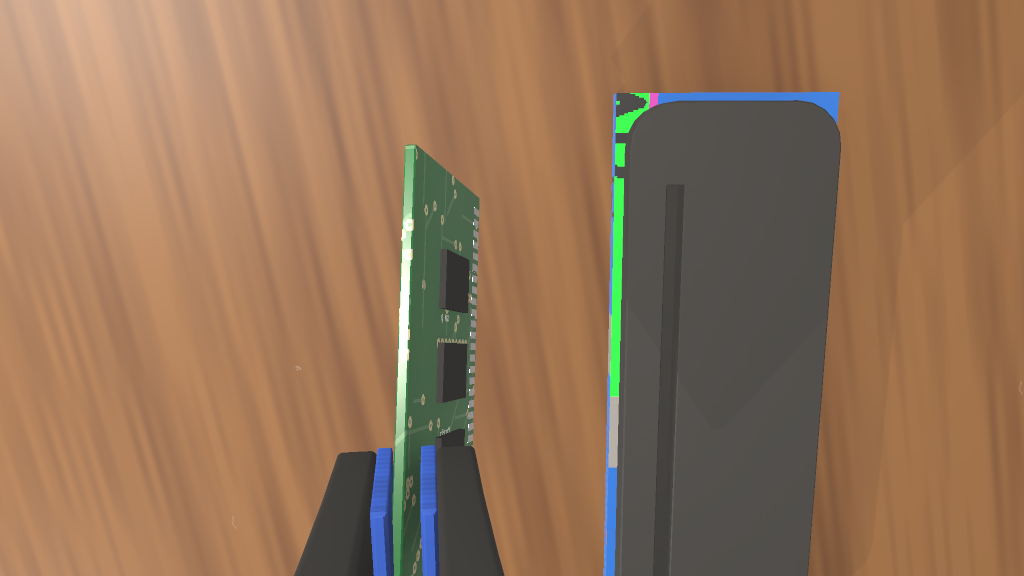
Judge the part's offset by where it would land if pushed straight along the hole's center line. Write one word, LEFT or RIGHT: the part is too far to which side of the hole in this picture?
LEFT
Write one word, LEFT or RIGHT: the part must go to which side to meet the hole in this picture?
RIGHT
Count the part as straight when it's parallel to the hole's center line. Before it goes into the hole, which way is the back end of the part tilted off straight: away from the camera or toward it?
The back end is tilted 18° toward the camera.
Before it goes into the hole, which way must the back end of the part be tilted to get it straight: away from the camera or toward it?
The back end must be tilted 18° away from the camera.
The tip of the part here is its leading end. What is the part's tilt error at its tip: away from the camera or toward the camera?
The tip is off by 18° away from the camera.
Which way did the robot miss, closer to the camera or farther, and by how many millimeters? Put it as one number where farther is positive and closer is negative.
-8.4 mm
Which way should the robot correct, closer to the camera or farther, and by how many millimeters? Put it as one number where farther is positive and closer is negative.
+8.4 mm
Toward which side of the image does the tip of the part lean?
Right
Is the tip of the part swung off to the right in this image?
Yes.
